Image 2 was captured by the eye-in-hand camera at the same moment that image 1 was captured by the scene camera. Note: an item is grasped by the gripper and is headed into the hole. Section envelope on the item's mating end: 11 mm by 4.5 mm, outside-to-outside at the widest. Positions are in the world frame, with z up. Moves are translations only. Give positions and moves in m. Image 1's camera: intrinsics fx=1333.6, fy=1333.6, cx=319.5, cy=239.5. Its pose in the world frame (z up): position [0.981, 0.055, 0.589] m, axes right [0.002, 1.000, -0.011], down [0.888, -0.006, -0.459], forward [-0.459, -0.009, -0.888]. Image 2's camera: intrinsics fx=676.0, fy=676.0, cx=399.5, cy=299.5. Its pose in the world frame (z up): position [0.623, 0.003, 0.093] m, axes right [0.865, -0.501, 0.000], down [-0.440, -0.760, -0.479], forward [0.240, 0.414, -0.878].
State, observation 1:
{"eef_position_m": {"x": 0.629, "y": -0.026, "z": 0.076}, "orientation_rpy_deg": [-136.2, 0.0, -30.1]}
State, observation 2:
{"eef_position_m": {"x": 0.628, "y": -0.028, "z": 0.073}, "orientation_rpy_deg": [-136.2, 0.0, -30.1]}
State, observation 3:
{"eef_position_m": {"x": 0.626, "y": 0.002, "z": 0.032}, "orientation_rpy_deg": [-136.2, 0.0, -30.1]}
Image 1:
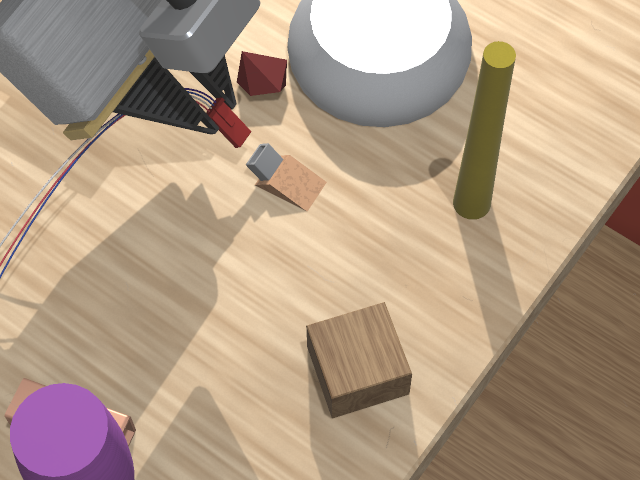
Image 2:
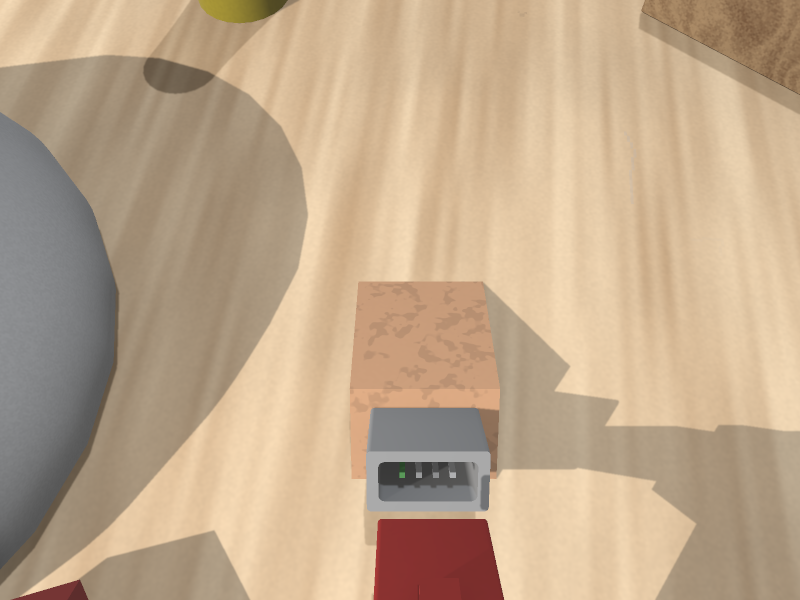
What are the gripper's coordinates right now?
{"x": 0.626, "y": 0.002, "z": 0.032}
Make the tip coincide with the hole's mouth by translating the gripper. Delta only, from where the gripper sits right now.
{"x": 0.004, "y": 0.006, "z": -0.008}
